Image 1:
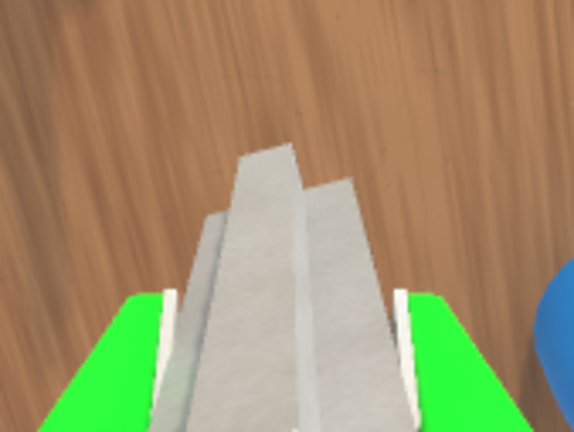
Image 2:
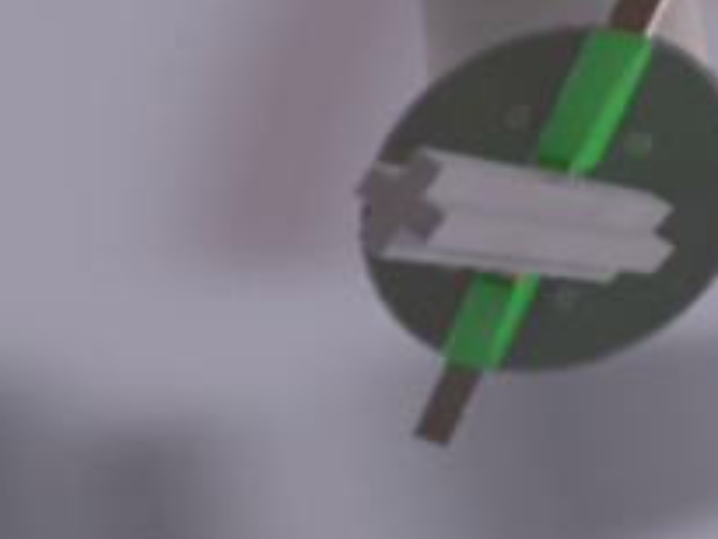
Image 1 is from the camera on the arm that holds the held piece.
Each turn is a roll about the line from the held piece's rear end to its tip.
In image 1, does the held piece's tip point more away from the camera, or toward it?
away
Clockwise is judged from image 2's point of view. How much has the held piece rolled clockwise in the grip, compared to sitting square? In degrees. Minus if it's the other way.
15
